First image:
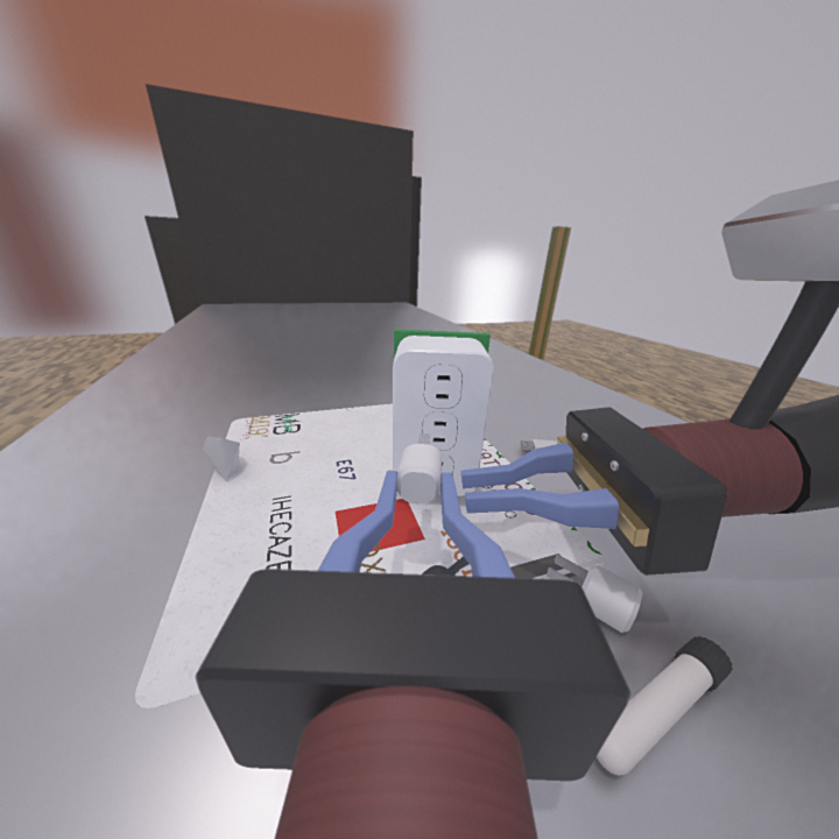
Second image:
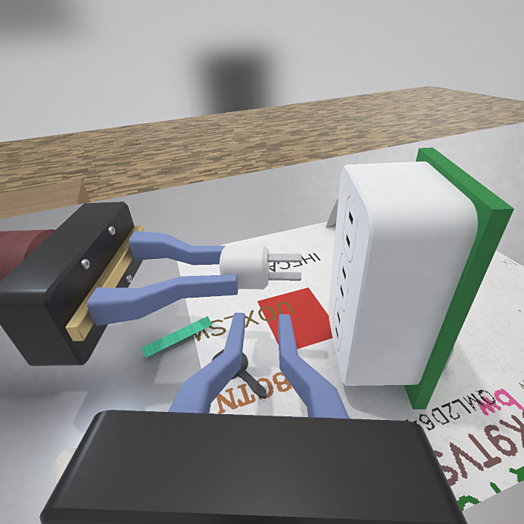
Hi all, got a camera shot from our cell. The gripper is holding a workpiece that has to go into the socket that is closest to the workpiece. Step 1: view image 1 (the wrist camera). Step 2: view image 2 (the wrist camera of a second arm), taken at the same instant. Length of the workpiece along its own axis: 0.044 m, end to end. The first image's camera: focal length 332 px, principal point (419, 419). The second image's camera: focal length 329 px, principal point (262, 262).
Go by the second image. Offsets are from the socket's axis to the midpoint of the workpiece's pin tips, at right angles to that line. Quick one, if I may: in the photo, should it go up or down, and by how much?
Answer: Down, 9 mm
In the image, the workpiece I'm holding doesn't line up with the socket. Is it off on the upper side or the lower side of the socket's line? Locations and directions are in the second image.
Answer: upper
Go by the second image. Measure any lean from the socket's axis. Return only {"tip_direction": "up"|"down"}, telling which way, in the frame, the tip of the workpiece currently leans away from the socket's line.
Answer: {"tip_direction": "down"}
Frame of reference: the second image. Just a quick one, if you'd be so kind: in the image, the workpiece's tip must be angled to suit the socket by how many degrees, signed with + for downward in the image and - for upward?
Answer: -2°
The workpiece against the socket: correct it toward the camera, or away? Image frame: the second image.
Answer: toward the camera
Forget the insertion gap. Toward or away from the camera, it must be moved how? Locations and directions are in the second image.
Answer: Toward the camera
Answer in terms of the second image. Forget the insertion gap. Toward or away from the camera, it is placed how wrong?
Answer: Too far away from the camera
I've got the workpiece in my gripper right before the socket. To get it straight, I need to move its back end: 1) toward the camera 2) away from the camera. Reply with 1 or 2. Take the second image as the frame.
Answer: 1
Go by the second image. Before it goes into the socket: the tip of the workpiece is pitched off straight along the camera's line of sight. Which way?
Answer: Toward the lens
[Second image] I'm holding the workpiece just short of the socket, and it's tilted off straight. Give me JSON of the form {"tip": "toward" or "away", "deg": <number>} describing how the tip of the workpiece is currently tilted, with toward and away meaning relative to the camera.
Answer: {"tip": "toward", "deg": 3}
